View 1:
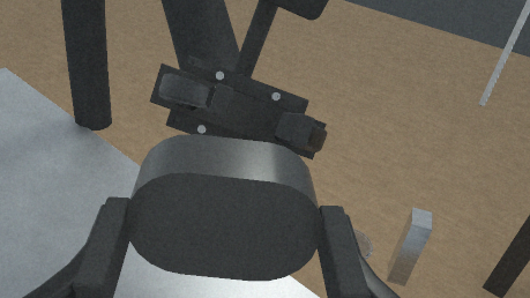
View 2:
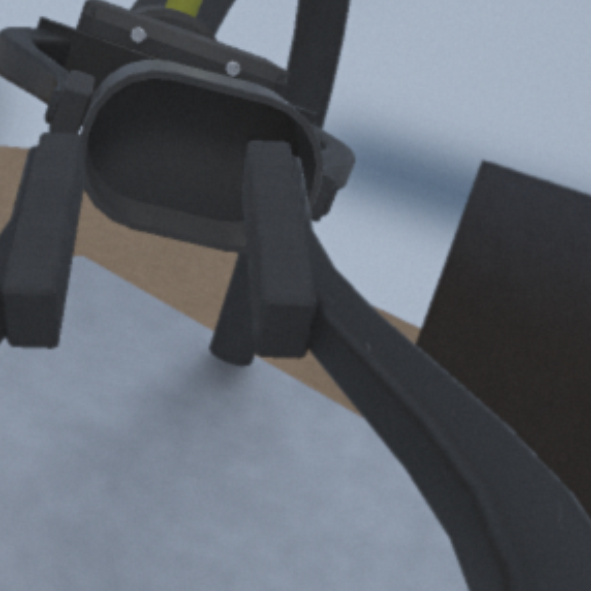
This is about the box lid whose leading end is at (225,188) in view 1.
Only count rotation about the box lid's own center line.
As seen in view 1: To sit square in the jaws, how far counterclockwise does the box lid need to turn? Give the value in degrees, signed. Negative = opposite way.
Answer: +5
